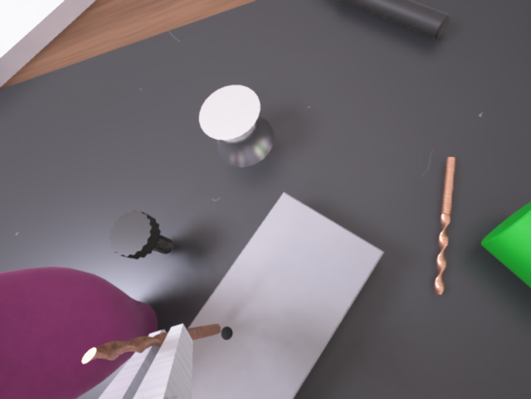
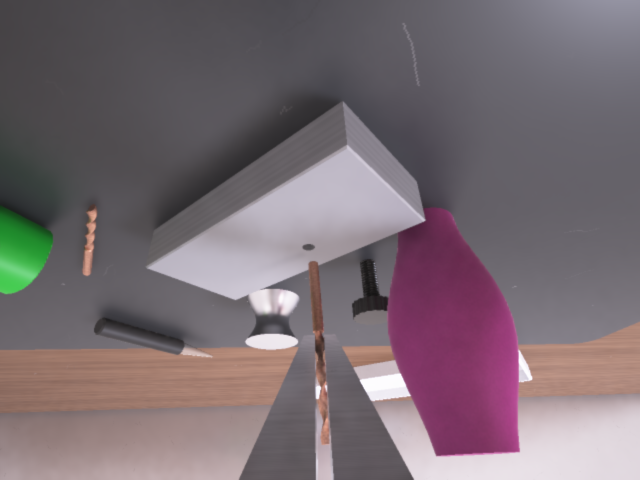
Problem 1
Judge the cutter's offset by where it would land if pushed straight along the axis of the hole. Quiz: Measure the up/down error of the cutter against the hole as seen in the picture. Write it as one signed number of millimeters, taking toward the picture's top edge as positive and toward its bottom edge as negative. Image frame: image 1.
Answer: +2 mm
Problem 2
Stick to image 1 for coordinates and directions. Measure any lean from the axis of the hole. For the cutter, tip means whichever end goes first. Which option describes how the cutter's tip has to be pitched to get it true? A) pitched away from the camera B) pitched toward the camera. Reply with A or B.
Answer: A
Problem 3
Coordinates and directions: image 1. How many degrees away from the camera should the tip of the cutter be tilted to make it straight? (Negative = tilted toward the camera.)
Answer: 2°
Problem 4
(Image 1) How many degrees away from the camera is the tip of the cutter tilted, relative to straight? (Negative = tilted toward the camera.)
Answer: -2°
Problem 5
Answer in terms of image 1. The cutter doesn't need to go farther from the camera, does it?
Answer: No, it doesn't.
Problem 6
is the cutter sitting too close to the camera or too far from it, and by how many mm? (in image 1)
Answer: too far from the camera, 2 mm
